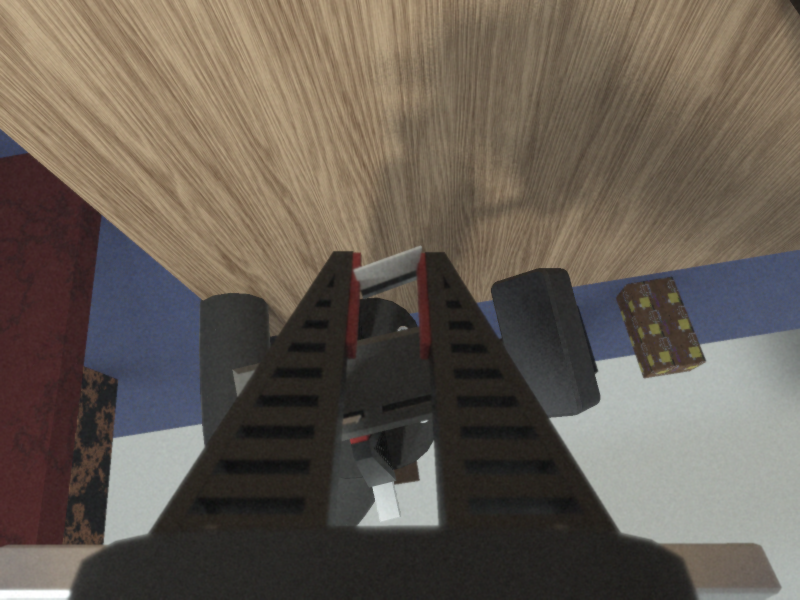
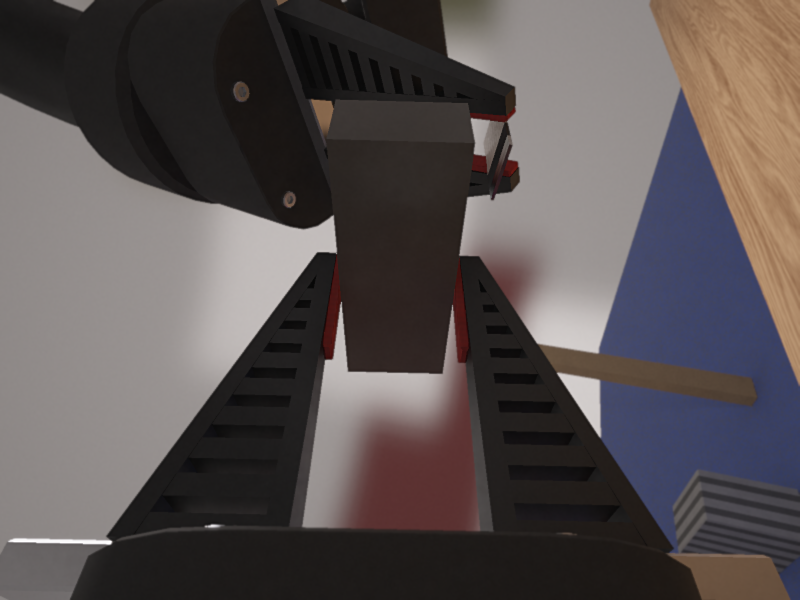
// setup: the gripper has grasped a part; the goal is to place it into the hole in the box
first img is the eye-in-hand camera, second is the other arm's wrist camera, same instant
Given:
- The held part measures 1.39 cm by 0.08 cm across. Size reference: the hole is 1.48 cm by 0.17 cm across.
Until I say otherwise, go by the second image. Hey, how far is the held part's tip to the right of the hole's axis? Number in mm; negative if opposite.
28.3
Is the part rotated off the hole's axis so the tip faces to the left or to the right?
left
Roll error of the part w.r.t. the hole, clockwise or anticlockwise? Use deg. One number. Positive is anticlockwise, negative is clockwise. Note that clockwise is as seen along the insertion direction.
7
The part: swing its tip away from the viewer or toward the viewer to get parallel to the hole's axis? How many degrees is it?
away, 1°
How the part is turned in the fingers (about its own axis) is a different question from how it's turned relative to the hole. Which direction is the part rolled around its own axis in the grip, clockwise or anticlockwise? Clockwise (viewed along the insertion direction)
anticlockwise
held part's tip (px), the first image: (389, 288)
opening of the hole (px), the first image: (410, 402)
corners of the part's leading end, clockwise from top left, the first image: (362, 296), (415, 277), (416, 280), (363, 299)
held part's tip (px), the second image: (501, 173)
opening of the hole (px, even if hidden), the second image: (368, 190)
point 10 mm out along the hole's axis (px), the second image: (371, 165)
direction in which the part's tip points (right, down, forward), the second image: [-0.05, 0.71, -0.70]
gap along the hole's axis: 6.3 mm
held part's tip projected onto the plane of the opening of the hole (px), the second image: (505, 190)
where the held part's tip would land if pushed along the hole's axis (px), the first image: (389, 292)
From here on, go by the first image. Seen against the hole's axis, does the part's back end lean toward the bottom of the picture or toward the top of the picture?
up
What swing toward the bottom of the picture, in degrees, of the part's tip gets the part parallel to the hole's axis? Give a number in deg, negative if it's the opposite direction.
-2
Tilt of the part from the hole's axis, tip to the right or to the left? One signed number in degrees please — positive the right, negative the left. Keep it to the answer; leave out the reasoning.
1
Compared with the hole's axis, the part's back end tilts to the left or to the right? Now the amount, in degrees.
left, 1°
